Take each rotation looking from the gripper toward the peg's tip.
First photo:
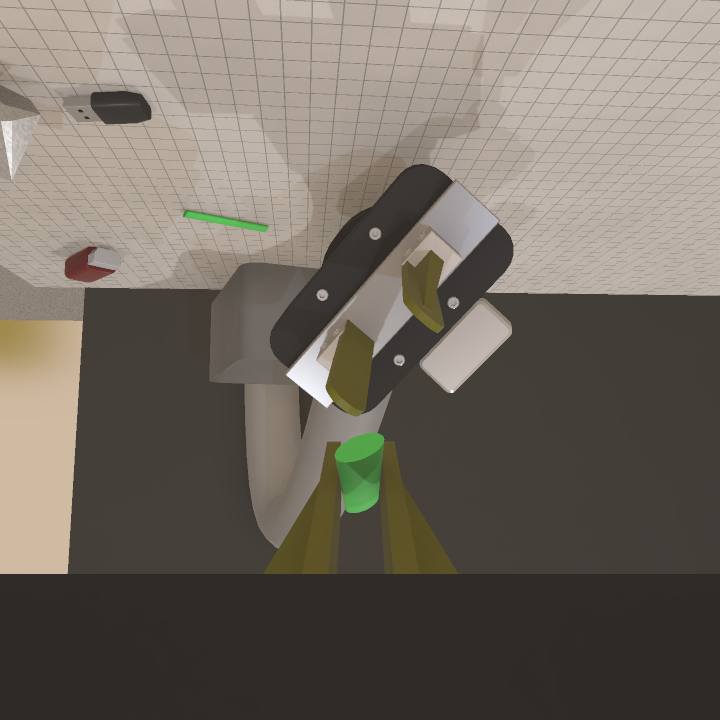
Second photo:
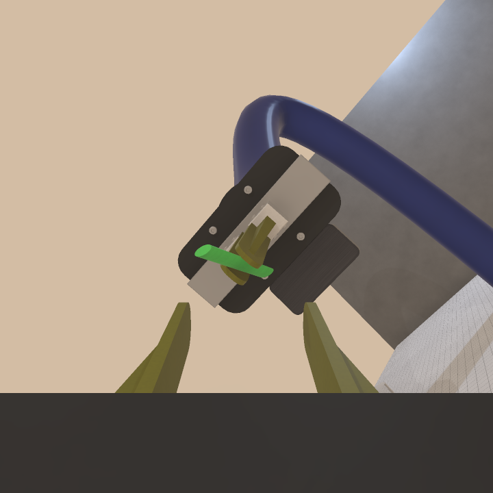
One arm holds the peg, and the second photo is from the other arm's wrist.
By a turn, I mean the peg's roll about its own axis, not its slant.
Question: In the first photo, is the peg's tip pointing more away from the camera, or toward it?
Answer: away
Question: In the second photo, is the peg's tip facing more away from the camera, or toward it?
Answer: toward
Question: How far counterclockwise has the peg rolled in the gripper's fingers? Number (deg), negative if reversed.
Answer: +23
